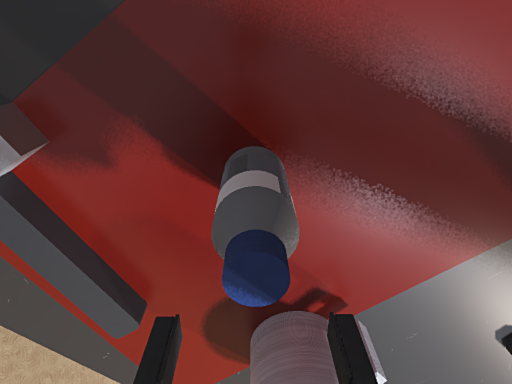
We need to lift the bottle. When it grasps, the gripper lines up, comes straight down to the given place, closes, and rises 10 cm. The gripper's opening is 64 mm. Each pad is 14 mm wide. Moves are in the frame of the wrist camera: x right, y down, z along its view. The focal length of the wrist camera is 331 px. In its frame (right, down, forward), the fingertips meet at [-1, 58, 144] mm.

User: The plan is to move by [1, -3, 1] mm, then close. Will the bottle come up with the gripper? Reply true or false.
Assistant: false

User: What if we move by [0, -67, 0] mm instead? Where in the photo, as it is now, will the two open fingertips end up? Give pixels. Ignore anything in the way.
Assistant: [181, 172] and [328, 170]

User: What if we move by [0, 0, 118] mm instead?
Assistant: [214, 265] and [295, 264]
